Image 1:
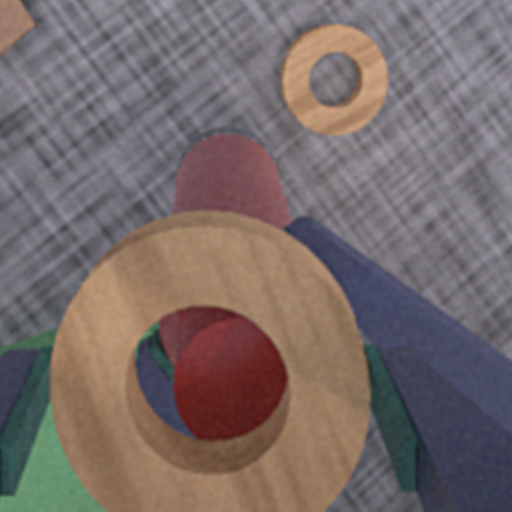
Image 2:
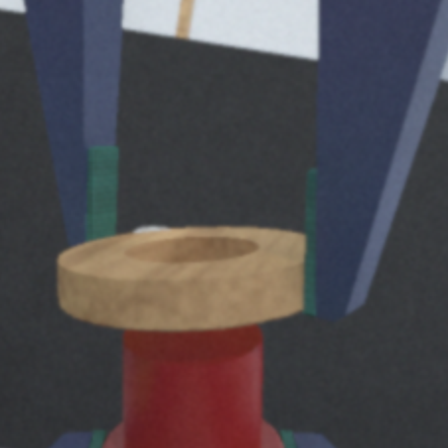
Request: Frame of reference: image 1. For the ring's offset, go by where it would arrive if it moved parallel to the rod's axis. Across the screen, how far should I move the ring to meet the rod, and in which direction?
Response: 4.3 mm to the right

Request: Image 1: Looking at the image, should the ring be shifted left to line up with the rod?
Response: No

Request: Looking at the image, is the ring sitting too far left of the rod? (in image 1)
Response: Yes

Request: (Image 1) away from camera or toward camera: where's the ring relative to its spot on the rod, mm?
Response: toward camera, 6.2 mm

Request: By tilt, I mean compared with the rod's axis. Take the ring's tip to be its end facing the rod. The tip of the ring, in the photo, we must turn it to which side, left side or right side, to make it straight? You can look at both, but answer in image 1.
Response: left

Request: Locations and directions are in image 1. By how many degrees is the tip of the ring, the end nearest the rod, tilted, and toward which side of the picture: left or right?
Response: 5° to the right

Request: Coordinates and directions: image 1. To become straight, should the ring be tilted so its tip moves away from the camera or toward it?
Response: It should be tilted so its tip moves toward the camera.

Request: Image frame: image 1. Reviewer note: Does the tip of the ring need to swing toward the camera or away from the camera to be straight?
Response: The tip needs to swing 3° toward the camera.
